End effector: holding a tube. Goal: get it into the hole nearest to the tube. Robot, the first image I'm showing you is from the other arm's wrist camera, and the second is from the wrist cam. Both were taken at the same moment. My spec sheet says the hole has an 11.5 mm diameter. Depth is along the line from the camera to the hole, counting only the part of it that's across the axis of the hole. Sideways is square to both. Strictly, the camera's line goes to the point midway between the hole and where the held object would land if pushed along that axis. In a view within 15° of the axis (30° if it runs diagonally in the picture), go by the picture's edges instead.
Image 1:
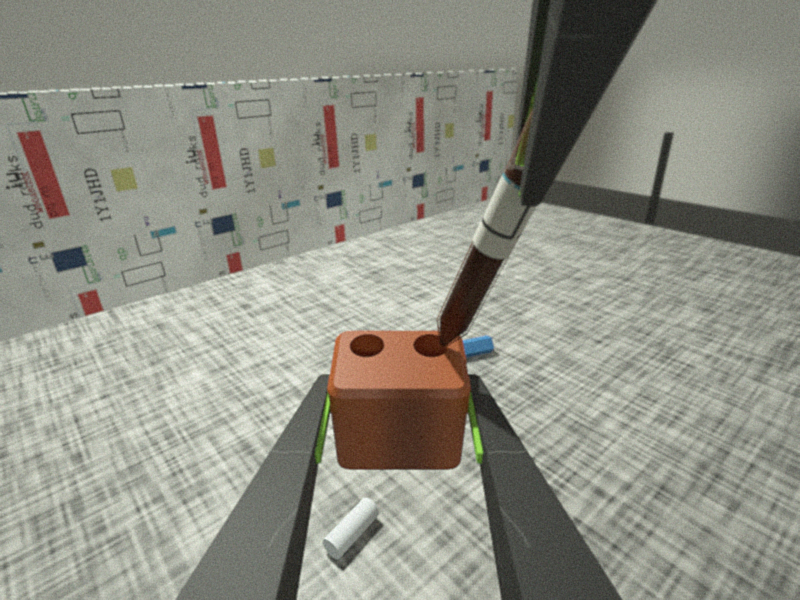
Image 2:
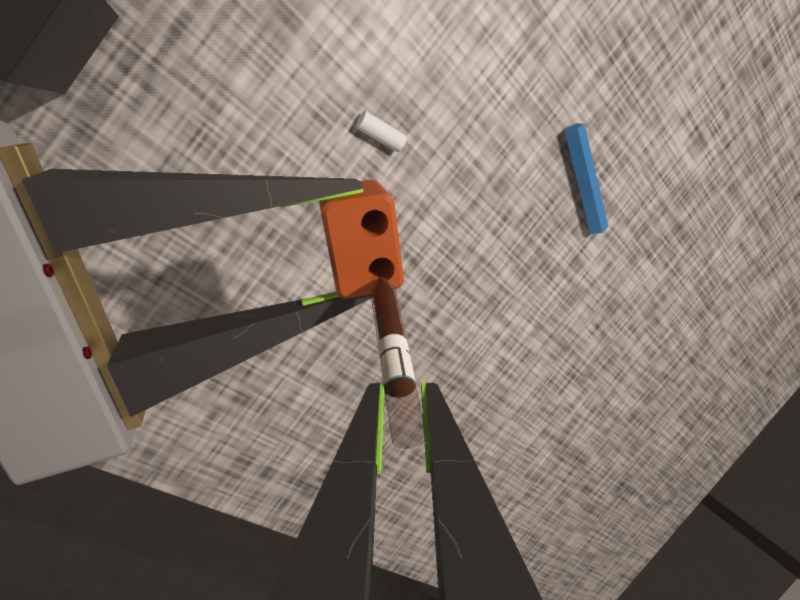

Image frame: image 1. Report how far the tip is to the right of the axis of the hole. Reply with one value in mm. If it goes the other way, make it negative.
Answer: 4

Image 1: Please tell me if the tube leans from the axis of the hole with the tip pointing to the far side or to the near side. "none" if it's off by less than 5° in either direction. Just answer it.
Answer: none

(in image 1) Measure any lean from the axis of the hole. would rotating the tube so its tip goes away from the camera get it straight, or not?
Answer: no

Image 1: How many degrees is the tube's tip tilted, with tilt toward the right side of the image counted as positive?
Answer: -16°

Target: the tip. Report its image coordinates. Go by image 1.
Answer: (442, 344)

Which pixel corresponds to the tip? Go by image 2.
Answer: (381, 279)

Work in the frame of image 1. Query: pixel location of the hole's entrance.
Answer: (430, 345)

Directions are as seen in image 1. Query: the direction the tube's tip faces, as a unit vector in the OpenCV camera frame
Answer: [-0.27, 0.72, 0.64]

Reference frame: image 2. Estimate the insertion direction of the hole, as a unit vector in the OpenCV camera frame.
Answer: [-0.19, -0.40, 0.90]

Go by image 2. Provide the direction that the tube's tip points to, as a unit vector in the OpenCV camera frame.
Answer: [-0.14, -0.64, 0.75]

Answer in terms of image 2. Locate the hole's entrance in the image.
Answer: (381, 270)

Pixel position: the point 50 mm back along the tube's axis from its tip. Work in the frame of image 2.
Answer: (396, 365)

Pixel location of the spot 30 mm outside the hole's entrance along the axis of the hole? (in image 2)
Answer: (394, 297)

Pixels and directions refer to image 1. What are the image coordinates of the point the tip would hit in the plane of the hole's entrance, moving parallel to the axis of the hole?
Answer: (442, 347)

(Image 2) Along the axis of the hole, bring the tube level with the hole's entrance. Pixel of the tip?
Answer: (380, 278)

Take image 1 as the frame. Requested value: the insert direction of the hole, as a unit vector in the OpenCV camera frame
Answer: [0.00, 0.80, 0.60]

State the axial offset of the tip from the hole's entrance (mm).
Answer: 1 mm

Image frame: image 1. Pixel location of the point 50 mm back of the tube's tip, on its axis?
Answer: (507, 214)

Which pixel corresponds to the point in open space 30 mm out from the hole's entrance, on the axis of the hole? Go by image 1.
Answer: (434, 267)

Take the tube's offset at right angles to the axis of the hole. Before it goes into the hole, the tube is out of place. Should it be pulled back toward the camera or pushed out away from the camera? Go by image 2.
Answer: Pulled back

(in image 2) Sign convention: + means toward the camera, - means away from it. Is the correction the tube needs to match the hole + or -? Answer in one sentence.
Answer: The correction is +.
